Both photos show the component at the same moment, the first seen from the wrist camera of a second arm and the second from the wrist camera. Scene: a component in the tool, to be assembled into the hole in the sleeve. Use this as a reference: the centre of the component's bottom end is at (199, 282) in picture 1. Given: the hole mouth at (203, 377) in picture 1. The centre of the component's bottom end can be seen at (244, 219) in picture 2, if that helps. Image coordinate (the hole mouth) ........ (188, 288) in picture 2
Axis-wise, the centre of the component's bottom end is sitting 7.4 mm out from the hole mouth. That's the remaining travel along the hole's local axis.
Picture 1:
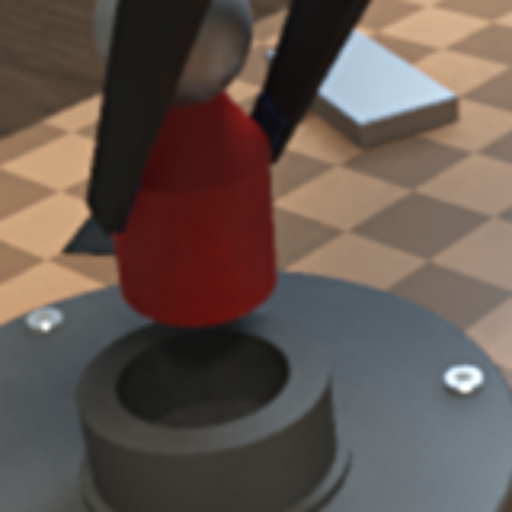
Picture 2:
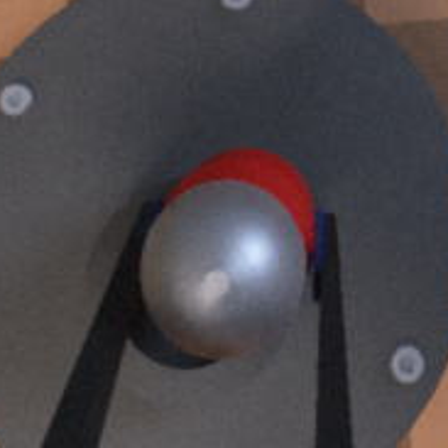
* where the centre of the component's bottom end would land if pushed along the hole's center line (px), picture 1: (205, 321)
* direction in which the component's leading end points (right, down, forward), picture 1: [0.00, 0.80, 0.60]
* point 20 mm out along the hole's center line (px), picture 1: (185, 264)
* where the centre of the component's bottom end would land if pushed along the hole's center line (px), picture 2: (247, 217)
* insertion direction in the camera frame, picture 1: [0.05, 0.83, 0.55]
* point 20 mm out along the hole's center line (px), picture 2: (175, 304)
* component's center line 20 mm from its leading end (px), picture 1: (188, 173)
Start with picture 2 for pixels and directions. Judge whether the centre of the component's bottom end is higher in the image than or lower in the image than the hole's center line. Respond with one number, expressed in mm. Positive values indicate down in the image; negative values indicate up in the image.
-12
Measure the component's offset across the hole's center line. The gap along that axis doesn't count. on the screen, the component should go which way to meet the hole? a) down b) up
a
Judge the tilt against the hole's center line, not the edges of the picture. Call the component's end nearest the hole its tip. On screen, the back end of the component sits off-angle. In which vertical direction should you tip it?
Up
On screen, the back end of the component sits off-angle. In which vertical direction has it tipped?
Down
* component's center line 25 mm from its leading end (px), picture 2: (234, 242)
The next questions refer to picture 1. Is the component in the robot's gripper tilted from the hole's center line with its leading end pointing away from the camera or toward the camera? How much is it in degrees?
4° away
